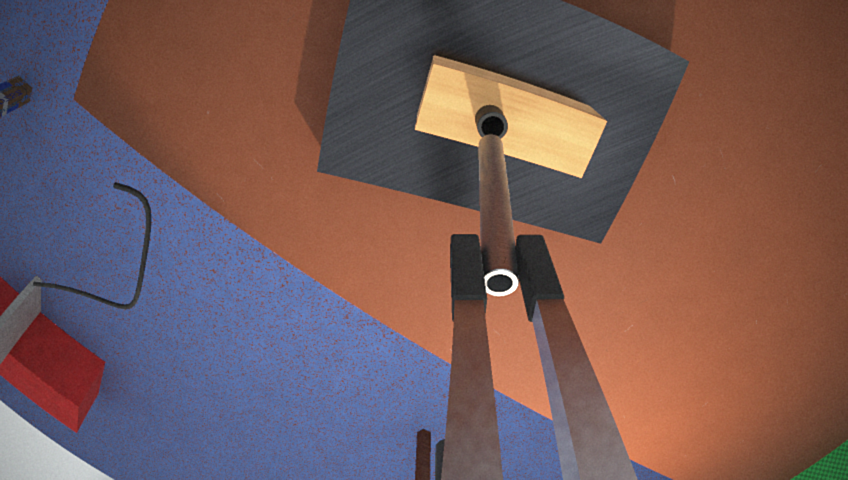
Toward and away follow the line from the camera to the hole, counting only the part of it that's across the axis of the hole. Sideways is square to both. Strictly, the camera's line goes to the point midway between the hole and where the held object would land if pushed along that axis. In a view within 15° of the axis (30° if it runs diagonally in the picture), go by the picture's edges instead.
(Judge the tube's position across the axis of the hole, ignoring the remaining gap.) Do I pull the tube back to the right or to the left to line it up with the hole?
right
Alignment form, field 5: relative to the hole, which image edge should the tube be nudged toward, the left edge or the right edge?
Right edge
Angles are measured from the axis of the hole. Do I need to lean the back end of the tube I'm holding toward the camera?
Yes.
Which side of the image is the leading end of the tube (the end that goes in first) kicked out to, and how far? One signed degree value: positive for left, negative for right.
-6°
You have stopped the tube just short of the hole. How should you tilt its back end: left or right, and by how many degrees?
Right, 6°
